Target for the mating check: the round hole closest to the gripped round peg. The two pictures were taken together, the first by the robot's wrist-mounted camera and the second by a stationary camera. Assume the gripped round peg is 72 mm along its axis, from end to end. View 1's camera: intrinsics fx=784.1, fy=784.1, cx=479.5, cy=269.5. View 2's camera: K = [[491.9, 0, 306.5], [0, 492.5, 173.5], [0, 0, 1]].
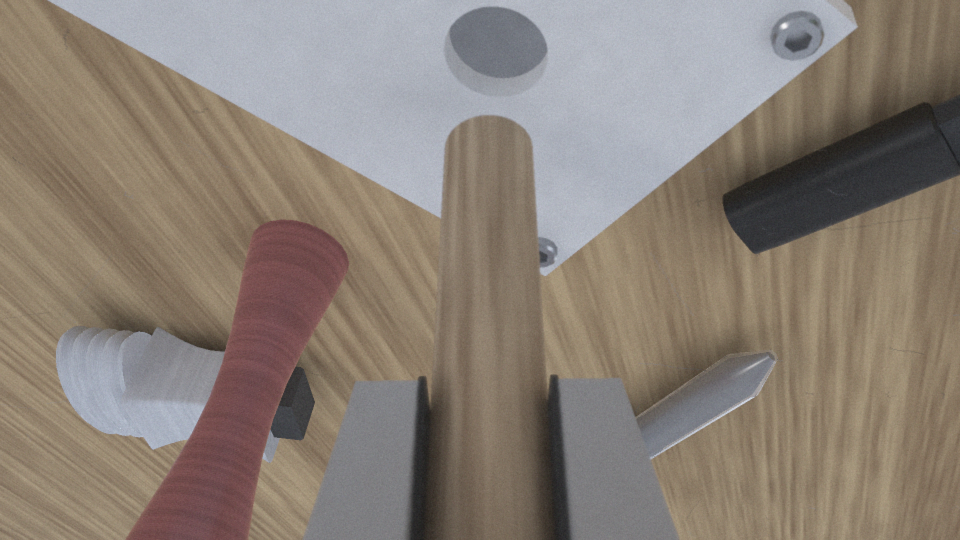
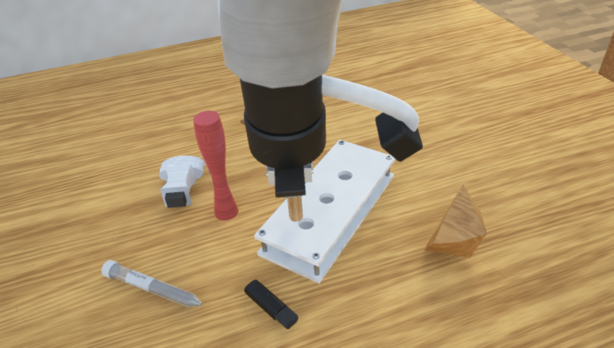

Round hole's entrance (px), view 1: (495, 54)
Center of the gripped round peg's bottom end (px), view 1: (488, 150)
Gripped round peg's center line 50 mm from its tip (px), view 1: (489, 457)
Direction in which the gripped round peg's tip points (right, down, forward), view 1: [0.01, -0.75, 0.66]
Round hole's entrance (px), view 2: (306, 223)
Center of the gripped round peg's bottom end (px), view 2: (296, 216)
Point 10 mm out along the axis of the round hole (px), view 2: (305, 216)
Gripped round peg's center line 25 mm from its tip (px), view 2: (294, 199)
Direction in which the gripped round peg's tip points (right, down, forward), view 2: [0.04, 0.67, 0.74]
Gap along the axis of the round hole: 11.2 mm
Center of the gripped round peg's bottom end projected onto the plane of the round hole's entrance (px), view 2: (296, 224)
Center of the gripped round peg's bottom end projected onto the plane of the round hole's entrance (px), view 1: (497, 104)
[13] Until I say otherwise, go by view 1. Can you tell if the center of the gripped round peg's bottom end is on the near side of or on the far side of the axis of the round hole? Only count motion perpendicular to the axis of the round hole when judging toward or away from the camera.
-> Far side
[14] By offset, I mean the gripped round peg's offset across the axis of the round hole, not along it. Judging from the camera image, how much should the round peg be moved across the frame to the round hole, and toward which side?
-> 1.8 mm toward the left
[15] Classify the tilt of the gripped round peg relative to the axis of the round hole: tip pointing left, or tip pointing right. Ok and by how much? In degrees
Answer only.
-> Left, 7°
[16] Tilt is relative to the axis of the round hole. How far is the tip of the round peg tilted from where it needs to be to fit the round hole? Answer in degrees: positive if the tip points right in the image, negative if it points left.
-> -7°
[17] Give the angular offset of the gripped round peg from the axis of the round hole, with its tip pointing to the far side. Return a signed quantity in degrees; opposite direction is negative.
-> 1
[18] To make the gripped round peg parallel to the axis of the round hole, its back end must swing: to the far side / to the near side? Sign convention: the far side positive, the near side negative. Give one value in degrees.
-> 1
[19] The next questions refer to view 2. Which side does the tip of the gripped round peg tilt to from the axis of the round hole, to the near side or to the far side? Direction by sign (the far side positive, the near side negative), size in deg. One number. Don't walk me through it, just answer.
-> 7
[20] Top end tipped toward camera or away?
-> toward
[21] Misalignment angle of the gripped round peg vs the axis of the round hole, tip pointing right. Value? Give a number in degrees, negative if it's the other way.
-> 0
